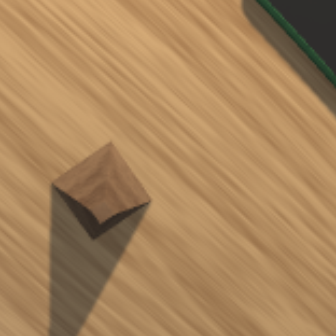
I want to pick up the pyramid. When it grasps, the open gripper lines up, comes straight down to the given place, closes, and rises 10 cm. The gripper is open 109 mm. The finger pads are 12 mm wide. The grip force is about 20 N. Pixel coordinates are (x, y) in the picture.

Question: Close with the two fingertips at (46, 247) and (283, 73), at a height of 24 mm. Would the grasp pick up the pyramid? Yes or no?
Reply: Yes
